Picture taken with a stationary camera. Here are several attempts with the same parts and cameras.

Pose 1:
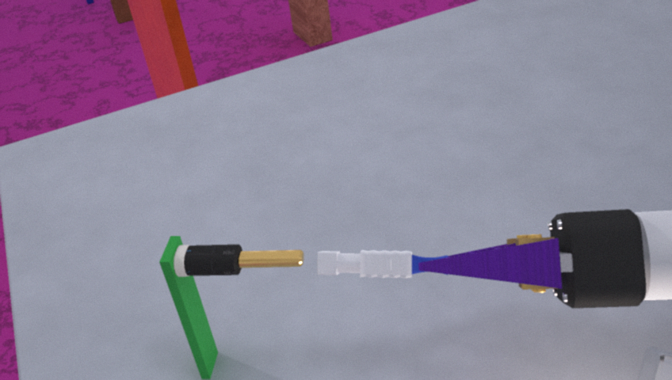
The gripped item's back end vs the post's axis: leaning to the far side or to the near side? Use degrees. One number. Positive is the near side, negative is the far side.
-2
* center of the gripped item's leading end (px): (319, 262)

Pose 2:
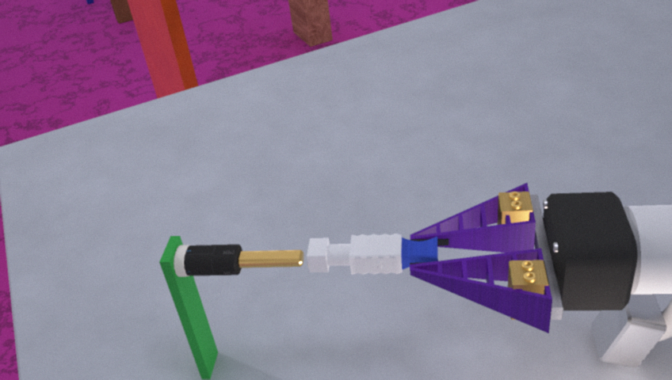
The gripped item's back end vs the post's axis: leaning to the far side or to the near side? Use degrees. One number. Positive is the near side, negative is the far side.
0
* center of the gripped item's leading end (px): (309, 255)

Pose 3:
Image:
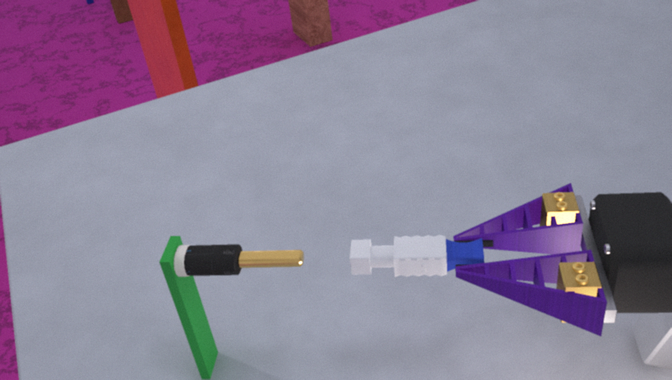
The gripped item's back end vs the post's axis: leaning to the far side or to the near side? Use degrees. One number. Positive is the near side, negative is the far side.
0
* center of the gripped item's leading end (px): (351, 257)

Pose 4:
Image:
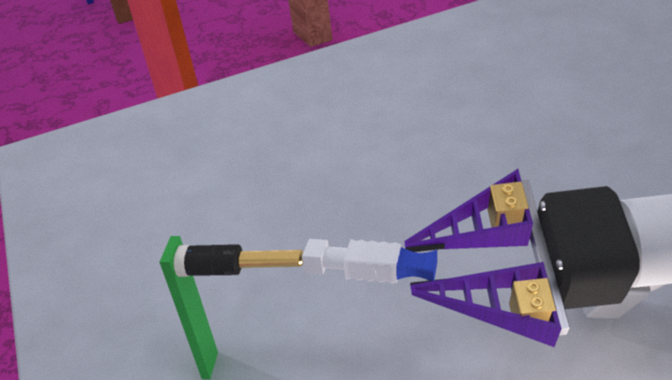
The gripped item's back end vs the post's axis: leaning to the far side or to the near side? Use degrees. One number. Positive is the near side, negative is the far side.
5
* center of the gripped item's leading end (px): (306, 255)
